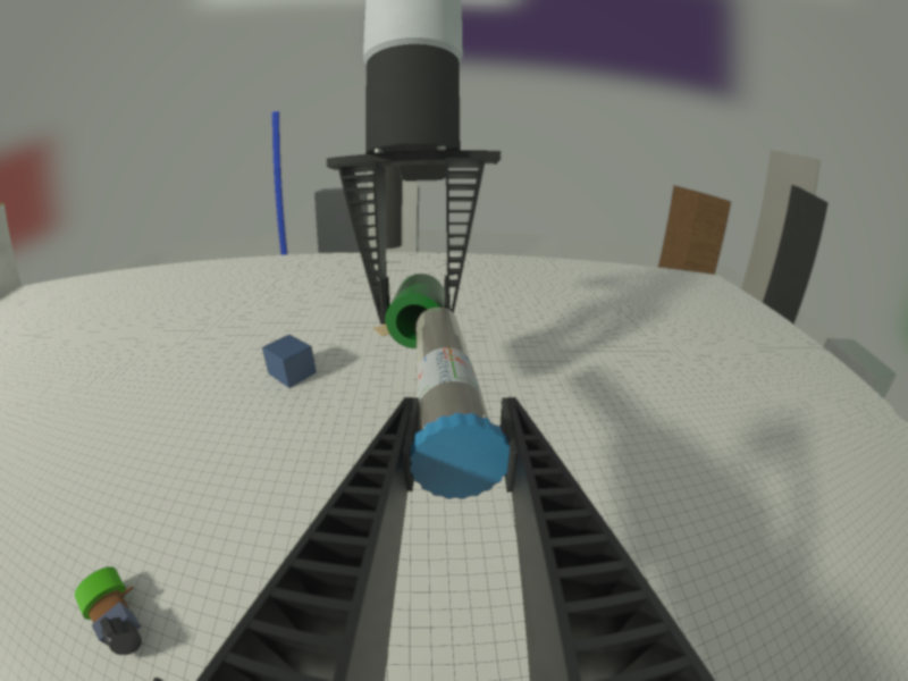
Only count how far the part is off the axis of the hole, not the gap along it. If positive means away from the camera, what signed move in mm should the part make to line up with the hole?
+8.4 mm
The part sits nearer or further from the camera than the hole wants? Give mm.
Nearer, 8.4 mm.
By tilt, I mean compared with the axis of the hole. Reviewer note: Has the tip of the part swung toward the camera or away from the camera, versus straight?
The tip has swung 2° away from the camera.
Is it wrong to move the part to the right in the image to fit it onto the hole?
Yes
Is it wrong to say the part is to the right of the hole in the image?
No
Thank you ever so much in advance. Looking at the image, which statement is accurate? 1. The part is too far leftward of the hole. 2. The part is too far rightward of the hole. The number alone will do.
2
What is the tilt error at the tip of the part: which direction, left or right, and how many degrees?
Left, 5°
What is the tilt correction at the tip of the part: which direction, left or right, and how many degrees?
Right, 5°
